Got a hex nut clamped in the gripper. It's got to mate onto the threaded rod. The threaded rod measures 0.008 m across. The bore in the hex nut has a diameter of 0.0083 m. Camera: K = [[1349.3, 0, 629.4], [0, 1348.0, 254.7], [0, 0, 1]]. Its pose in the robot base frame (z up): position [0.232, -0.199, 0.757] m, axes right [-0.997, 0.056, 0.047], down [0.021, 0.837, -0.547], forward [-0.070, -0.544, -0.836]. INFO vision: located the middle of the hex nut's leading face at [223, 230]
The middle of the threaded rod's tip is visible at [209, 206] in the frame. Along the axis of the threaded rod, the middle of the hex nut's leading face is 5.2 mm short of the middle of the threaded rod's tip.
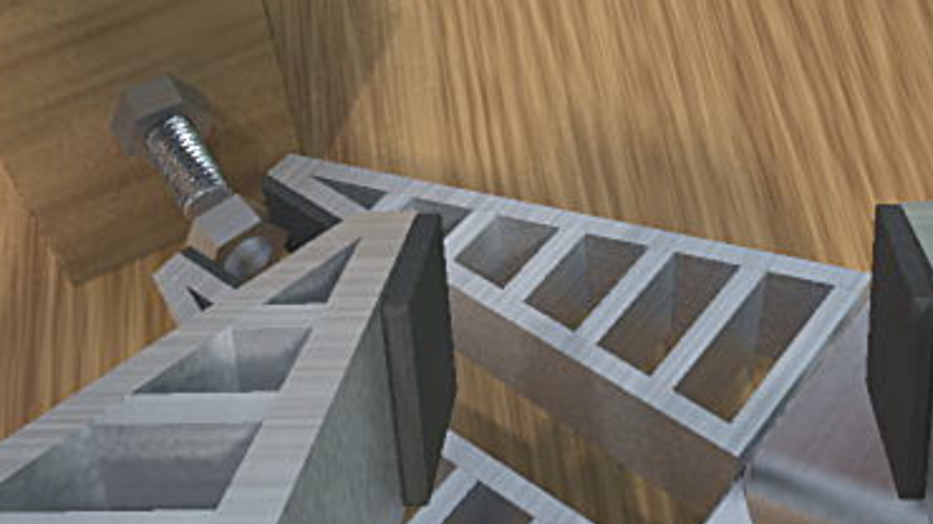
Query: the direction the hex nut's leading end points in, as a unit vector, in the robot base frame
[0.64, -0.77, -0.02]
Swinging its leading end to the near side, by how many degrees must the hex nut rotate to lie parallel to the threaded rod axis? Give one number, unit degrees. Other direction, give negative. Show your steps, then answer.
Leading end at [223, 230]
10 mm back along its center line: [260, 271]
If it were straight, that would be at [249, 278]
The difference has a component of 0.1 px to the near side
At about 3.78 px/mm, that's 0.1 / 3.78 = 0.0 mm
Its back end leans asin(0.0 / 10) = 0° that way
So: 0
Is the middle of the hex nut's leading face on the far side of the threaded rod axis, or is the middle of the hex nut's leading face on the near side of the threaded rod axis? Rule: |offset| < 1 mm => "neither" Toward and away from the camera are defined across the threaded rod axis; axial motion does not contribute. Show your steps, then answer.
Leading end at [223, 230], threaded rod at [209, 206]
Gap along the axis ≈ 5.2 mm
Pushed straight on, it lands at [209, 206]
Its miss has a component of 0.1 px to the near side
Scale that way ≈ 4.0 px/mm
Offset = 0.1 / 4.0 = 0.0 mm
So: neither
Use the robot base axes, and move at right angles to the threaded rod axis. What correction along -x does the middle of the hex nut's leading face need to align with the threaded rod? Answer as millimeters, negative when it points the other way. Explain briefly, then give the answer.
Move right ≈ 0.0 mm, along [-0.87, -0.48, 0.09]
Move to the far side ≈ 0.0 mm, along [-0.08, -0.04, -1.00]
x: 0.0 × -0.87 + 0.0 × -0.08 = 0.0 mm
So: 0.0
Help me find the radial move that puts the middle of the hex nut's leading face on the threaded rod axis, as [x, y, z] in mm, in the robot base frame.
[0.0, 0.0, 0.0]
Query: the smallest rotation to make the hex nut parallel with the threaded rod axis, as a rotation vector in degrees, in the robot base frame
[-1, -1, -11]
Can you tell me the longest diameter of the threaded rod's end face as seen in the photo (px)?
51
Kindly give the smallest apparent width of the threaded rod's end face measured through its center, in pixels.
30
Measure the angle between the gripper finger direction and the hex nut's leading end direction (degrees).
12
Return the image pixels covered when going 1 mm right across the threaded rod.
6.7
